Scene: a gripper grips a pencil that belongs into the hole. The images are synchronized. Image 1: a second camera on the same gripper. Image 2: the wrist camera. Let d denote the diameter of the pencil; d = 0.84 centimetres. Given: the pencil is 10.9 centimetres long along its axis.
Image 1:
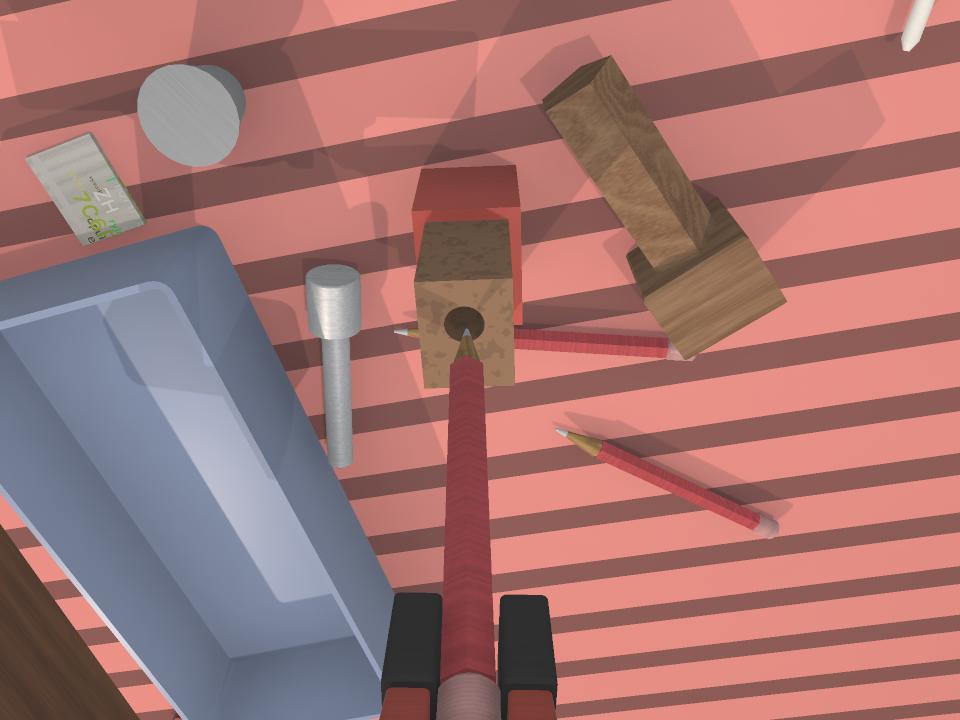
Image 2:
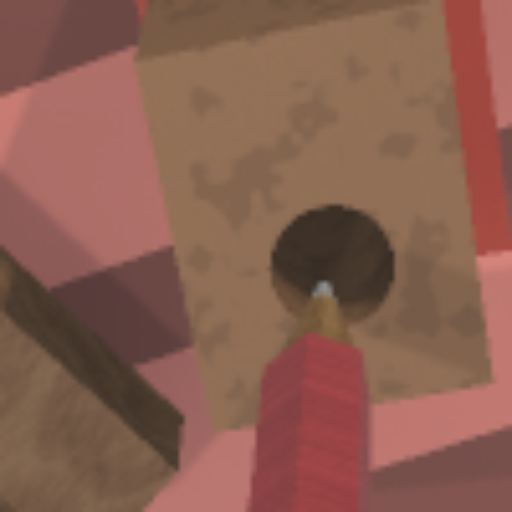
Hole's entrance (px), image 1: (464, 324)
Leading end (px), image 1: (466, 330)
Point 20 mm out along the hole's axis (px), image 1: (462, 367)
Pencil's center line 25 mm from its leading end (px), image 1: (467, 386)
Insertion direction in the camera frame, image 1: [0.01, -0.52, 0.85]
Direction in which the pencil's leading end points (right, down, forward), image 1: [-0.02, -0.52, 0.86]
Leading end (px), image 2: (323, 285)
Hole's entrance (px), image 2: (332, 268)
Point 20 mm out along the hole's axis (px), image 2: (332, 367)
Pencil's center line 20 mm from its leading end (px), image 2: (317, 391)
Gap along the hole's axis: 3 mm
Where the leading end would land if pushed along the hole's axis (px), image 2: (323, 271)
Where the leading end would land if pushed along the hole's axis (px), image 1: (467, 323)
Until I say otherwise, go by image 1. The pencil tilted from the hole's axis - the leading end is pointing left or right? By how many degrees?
1 deg left
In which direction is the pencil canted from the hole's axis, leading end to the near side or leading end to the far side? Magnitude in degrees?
1 deg to the far side
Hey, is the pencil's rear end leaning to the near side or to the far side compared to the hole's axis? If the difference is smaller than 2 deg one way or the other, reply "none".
none
